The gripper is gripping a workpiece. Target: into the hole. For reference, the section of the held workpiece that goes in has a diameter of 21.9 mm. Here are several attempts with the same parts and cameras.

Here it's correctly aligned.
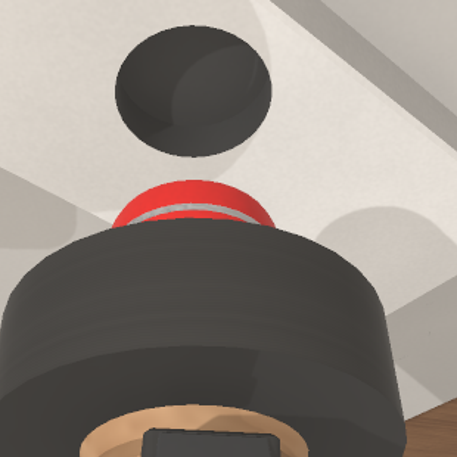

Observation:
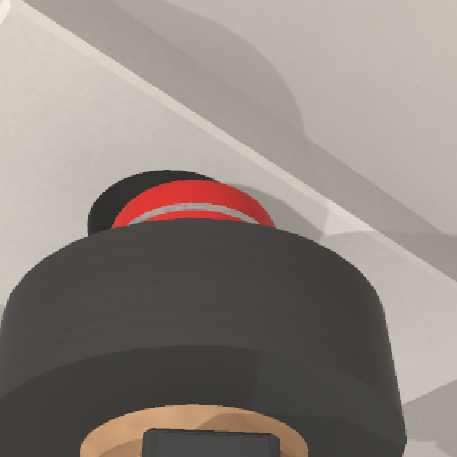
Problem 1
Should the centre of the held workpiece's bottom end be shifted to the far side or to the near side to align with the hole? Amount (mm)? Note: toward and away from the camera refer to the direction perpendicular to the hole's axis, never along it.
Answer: Far side, 1.7 mm

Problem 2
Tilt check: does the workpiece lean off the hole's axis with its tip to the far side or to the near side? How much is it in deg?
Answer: 0°

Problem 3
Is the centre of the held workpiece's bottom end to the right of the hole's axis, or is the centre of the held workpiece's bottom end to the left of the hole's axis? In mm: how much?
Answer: Right, 3.1 mm

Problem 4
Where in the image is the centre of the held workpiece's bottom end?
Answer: (193, 238)
